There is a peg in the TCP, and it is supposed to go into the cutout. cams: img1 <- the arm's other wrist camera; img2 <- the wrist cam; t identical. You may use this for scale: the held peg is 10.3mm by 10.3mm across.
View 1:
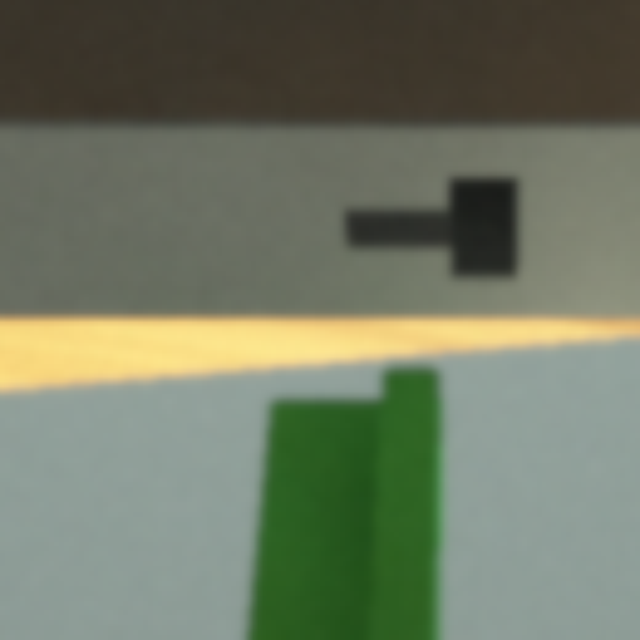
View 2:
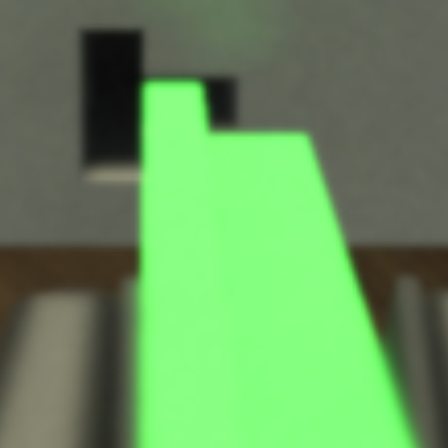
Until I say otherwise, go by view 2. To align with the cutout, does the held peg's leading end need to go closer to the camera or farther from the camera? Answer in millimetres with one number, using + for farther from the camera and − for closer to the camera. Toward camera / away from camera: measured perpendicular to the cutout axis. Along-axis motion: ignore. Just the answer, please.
-0.6
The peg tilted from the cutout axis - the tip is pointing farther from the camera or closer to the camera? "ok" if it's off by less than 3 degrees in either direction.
ok
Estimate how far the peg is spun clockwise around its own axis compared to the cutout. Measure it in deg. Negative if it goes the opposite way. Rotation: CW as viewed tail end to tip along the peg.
0.0
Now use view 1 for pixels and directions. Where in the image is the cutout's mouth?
(431, 227)
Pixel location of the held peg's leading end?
(357, 408)
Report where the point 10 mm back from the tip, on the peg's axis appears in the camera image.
(347, 584)
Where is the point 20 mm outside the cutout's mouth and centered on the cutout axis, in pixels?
(422, 546)
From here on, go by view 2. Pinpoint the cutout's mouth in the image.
(159, 105)
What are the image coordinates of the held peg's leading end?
(224, 158)
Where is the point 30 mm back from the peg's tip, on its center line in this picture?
(254, 349)
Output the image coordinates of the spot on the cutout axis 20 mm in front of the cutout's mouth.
(161, 193)
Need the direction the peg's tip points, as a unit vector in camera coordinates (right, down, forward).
[0.00, -0.31, 0.95]
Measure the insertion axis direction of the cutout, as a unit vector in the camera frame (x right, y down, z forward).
[0.00, -0.31, 0.95]
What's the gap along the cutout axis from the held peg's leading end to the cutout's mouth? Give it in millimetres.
12.1 mm
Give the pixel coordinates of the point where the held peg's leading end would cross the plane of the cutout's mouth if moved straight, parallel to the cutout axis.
(216, 109)
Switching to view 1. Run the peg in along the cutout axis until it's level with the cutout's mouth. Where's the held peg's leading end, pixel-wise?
(368, 225)
